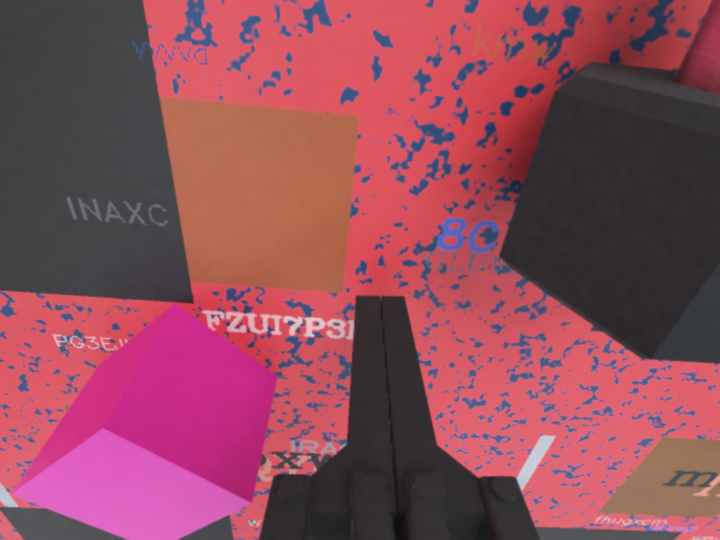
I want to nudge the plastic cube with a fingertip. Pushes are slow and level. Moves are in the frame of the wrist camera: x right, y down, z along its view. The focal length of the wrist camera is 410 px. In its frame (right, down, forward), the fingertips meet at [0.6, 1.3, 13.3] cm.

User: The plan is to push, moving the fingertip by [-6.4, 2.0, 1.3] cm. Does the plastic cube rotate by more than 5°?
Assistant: Yes.

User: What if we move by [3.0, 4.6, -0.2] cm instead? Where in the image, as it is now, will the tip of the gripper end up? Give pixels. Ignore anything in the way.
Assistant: [472, 454]

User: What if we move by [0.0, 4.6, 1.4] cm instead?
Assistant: [377, 435]
